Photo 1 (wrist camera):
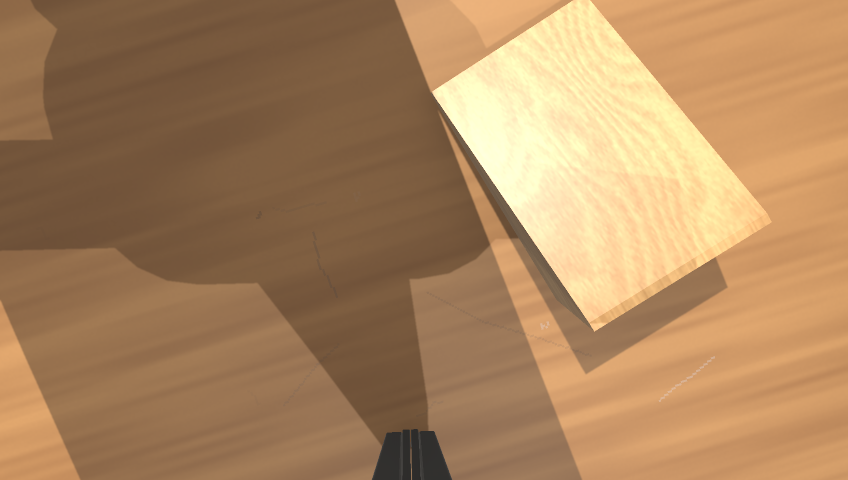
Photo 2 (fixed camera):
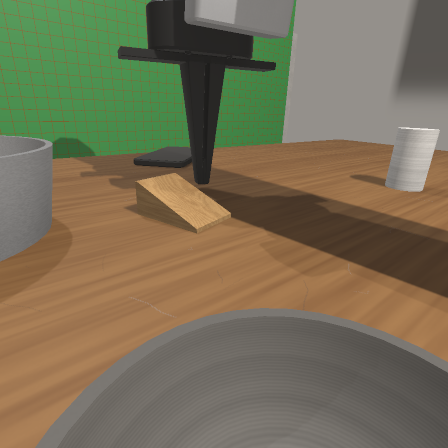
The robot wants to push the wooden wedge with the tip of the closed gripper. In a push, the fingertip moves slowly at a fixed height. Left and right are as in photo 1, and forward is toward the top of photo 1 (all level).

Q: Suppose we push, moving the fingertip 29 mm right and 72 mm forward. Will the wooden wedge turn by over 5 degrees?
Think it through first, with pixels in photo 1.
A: The push goes from (410, 451) to (546, 130).
In photo 1, it goes mostly up.
The center of mass is at (596, 182). Projected to the push's height, it's at (591, 182).
The push's line passes left of the center of mass.
Pushing up, left of the center of mass, turns it clockwise.
Answer: Yes.

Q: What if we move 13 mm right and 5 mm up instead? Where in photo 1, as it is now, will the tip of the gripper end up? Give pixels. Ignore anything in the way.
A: (468, 462)

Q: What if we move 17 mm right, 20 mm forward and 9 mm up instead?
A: (494, 383)

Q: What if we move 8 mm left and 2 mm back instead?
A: (377, 461)

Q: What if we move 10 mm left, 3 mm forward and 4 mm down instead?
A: (366, 430)
